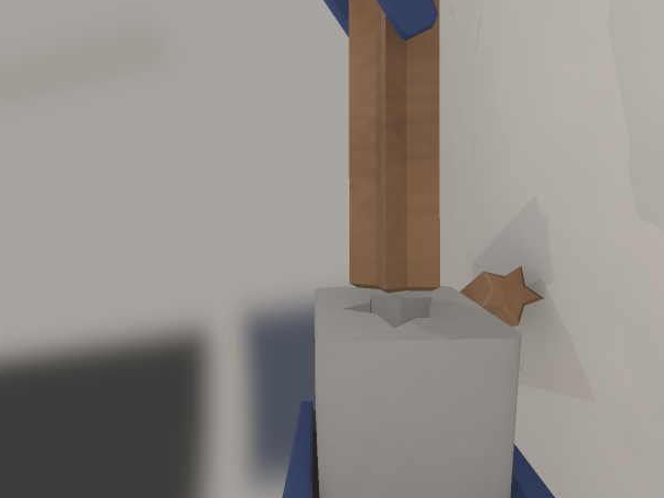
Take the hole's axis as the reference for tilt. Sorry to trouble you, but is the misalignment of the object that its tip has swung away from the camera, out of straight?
No
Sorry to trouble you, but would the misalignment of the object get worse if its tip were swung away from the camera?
No
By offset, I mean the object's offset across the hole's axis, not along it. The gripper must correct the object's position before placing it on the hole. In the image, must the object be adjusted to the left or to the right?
To the right
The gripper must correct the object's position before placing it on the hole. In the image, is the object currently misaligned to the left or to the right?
To the left
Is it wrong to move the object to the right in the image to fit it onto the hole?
No
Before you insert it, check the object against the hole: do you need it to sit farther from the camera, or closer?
Closer
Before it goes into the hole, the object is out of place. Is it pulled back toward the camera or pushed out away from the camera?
Pushed out
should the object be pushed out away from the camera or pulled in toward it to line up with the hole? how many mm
pulled in toward the camera, 5 mm
